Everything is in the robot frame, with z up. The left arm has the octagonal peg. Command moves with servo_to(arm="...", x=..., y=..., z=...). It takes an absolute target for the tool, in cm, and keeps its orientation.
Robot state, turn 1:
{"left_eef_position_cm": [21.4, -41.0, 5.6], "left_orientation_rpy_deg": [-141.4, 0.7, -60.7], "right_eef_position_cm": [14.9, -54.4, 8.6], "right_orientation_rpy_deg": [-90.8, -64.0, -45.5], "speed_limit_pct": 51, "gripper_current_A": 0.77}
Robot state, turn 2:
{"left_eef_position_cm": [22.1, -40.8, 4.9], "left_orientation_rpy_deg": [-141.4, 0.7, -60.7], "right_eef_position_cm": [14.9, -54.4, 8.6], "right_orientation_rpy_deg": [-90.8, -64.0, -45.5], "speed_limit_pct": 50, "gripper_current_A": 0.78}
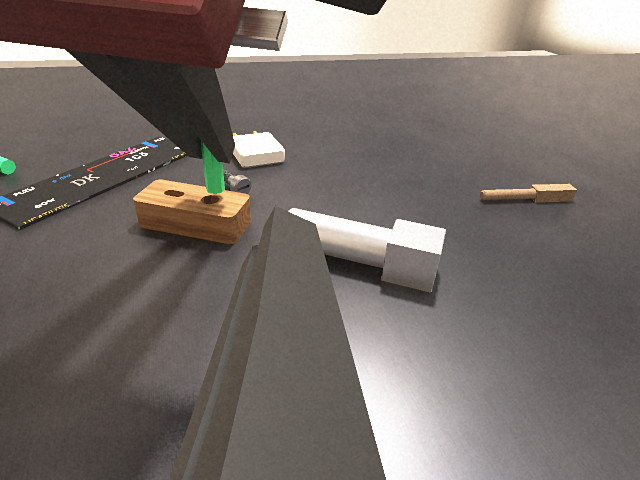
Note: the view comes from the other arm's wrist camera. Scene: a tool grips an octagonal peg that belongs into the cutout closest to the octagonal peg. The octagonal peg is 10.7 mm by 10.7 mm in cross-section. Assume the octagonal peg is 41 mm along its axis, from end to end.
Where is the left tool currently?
[22.1, -40.8, 4.9]
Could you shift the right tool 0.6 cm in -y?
servo_to(arm="right", x=14.9, y=-55.0, z=8.6)
